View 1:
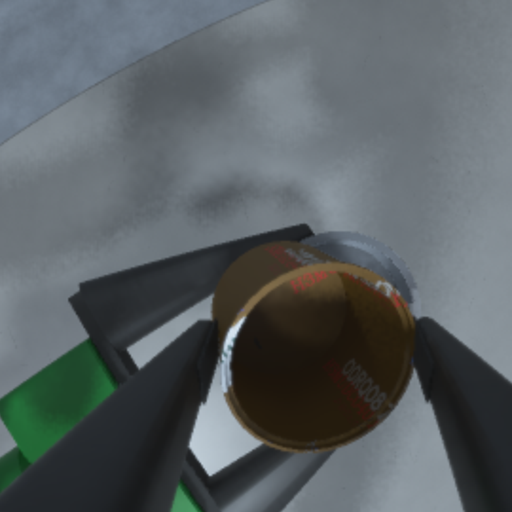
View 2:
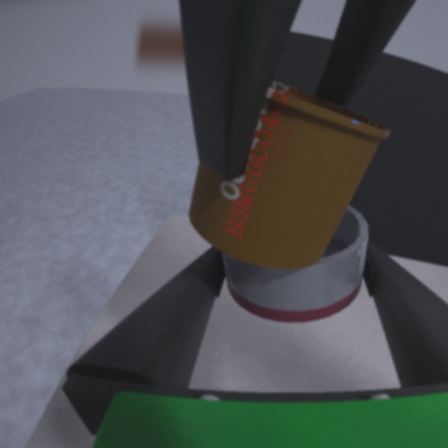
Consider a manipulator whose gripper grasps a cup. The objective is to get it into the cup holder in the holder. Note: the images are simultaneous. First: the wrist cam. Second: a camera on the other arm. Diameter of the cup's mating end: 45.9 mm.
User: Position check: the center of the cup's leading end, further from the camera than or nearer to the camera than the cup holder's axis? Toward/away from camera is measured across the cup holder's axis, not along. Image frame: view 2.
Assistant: nearer
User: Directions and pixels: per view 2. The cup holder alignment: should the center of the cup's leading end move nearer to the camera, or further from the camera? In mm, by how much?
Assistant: 16.3 mm further
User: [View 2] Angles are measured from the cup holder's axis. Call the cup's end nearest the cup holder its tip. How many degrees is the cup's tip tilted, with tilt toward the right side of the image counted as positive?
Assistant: -20°
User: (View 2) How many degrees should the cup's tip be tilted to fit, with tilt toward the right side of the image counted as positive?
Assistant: 20°
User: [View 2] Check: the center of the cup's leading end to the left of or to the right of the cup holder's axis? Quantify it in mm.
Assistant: 12.6 mm left
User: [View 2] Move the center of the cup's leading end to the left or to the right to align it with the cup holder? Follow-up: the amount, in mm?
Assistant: 12.6 mm right
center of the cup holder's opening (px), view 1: [341, 313]
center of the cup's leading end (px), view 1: [281, 310]
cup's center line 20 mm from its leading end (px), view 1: [298, 332]
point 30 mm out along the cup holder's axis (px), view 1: [354, 317]
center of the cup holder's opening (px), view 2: [293, 223]
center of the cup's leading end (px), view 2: [258, 226]
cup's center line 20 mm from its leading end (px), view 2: [277, 170]
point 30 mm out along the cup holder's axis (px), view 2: [293, 146]
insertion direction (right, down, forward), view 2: [0.00, 0.84, 0.54]
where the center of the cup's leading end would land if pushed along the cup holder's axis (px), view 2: [259, 247]
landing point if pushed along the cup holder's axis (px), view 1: [281, 309]
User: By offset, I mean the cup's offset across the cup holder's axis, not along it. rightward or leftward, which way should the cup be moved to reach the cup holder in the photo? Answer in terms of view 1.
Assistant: rightward
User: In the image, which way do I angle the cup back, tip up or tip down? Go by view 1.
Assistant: Tip down
